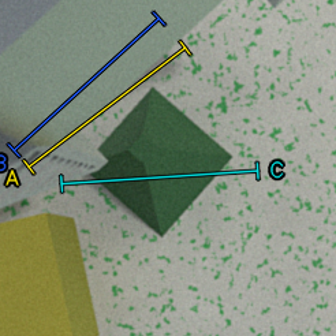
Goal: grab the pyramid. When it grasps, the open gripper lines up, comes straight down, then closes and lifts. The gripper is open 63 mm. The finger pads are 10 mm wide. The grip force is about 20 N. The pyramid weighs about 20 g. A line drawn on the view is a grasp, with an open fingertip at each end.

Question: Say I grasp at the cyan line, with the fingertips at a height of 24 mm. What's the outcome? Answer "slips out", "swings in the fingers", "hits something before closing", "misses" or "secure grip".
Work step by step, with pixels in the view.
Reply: Open fingertips: (61, 183) and (257, 170)
Way in: clear.
The fingers overlap it by 15 mm from their tips.
They meet a corner or a slope.
That's too steep for friction to hold.
Answer: slips out
